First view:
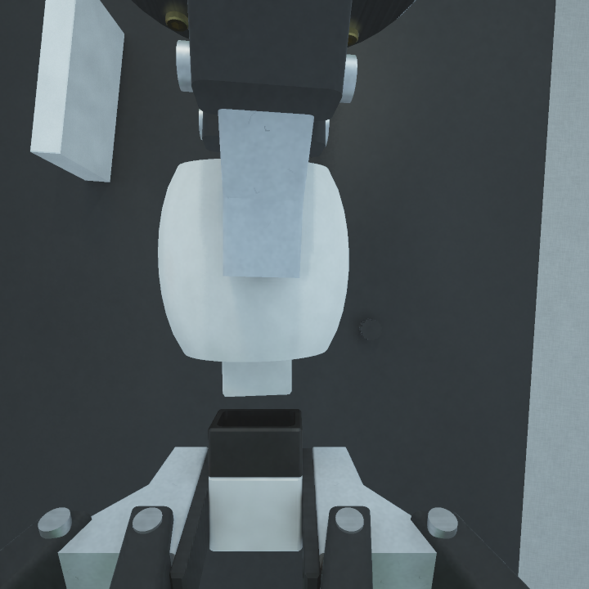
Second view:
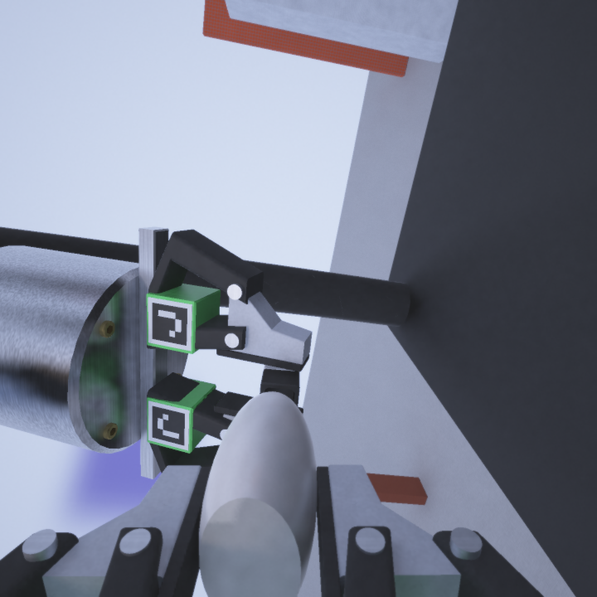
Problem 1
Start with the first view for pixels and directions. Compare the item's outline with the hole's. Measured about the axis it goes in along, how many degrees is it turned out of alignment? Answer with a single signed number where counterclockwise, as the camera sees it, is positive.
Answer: +6 degrees
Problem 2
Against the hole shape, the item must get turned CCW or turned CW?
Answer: CW
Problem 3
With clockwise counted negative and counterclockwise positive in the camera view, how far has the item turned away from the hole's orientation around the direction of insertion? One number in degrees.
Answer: +6°
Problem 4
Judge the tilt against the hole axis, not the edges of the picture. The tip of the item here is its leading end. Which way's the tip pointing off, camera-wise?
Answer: Away from the camera.
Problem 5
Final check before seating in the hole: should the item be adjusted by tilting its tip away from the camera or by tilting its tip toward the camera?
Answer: It should be adjusted by tilting its tip 3° toward the camera.
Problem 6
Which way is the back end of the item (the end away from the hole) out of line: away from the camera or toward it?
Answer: Toward it
